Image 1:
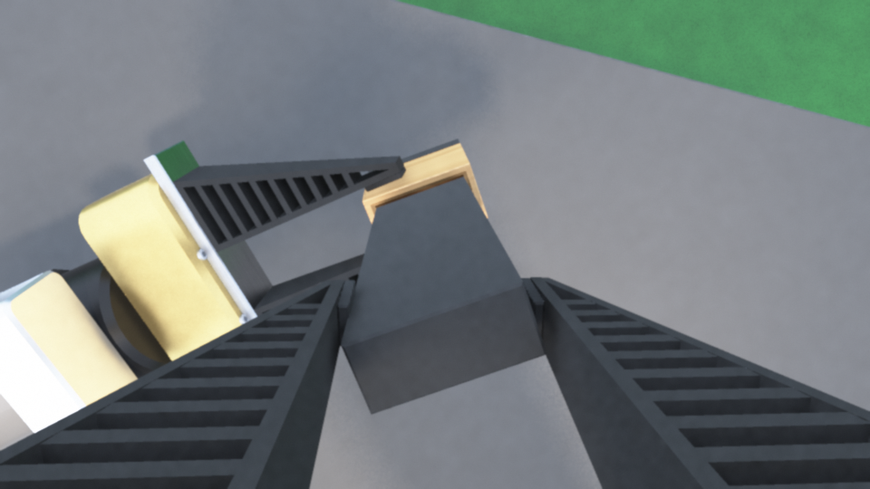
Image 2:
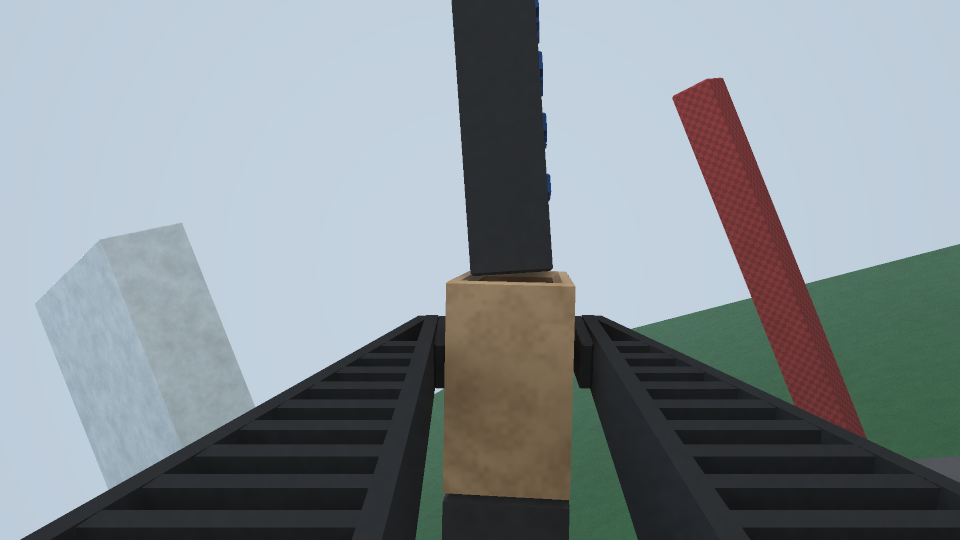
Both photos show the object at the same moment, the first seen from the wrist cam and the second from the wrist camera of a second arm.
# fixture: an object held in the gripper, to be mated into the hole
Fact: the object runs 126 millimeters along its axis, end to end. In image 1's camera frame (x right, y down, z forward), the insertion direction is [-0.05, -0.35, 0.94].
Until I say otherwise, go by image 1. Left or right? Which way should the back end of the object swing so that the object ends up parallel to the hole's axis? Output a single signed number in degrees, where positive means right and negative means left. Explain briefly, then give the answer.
Leading end at (426, 210)
50 mm back along its center line: (431, 244)
If it were straight, that would be at (433, 258)
The difference has a component of 0.3 px left
At about 3.22 px/mm, that's 0.3 / 3.22 = 0.1 mm
Its back end leans asin(0.1 / 50) = 0° that way
Answer: 0

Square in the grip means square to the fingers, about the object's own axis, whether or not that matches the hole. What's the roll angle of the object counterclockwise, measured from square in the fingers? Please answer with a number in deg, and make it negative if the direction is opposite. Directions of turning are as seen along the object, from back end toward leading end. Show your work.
Across its leading end, its midline runs from (384, 225) to (468, 195)
Square in the fingers, that would run from (381, 211) to (471, 210)
So it's rolled about 20° counterclockwise
Answer: 20

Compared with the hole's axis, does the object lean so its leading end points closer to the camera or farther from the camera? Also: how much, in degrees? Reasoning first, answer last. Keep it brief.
If it were straight, the object would be seen about 17° from end-on
It's seen about 12° from end-on
Its back end leans 17 - 12 = 5° closer to the camera, so its leading end points farther from the camera
Answer: farther, 5°

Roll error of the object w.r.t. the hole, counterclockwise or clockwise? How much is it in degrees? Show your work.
Across its leading end, its midline runs from (384, 225) to (468, 195)
Matched to the hole, that would run from (384, 225) to (468, 195)
So it's rolled about 0°
Answer: 0°
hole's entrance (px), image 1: (426, 210)
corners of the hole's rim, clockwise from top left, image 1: (374, 206), (463, 175), (476, 213), (389, 243)
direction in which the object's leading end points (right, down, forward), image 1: [-0.04, -0.26, 0.96]
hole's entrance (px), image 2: (515, 275)
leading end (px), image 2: (515, 270)
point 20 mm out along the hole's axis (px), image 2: (517, 182)
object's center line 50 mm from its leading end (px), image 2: (499, 36)
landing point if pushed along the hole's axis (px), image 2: (515, 275)
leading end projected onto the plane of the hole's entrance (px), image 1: (426, 209)
